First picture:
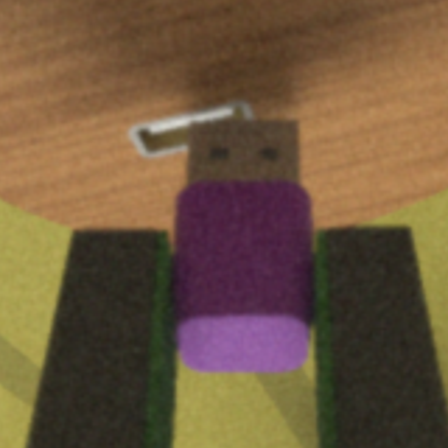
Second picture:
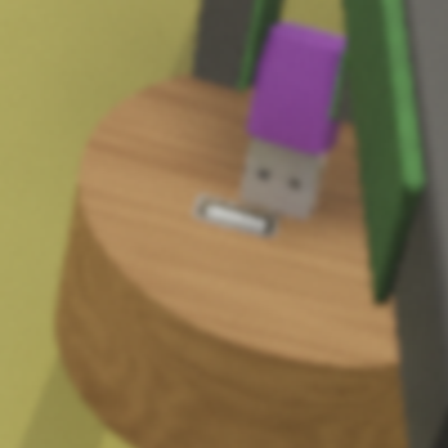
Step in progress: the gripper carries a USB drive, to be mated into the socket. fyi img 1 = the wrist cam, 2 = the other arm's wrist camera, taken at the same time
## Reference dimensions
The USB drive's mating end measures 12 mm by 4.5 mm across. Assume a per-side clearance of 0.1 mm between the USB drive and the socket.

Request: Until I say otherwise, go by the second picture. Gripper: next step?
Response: Swing the USB drive's tail end 3° to the right and 16° toward the viewer, pivoting on its tip. Turn it 12° anticlockwise, as seen from its tail end. Shift the USB drive 6.0 mm to the left and 1.3 mm toward the viewer. Then guide it straight in.
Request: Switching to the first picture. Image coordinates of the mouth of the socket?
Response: [193, 130]
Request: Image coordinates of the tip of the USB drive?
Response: [244, 134]
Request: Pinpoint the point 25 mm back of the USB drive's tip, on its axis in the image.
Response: [243, 308]
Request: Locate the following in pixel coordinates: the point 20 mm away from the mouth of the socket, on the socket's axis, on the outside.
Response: [213, 289]
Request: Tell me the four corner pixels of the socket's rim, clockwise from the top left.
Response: [134, 130], [241, 105], [250, 129], [148, 153]
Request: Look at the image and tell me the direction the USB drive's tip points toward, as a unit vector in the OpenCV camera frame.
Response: [-0.02, -0.84, 0.54]
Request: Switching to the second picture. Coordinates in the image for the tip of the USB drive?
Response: [277, 207]
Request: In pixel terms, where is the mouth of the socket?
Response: [236, 216]
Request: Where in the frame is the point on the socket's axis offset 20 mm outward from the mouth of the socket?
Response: [260, 120]
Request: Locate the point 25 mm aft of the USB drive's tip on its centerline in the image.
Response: [306, 63]
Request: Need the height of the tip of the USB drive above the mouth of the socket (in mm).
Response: 3.1 mm
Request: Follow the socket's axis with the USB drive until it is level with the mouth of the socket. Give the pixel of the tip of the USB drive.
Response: [273, 221]
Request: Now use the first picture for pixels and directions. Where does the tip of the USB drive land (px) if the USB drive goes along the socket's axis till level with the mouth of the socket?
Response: [241, 110]
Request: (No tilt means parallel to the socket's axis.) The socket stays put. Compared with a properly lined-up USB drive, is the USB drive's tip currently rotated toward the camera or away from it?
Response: The tip is rotated 15° away from the camera.
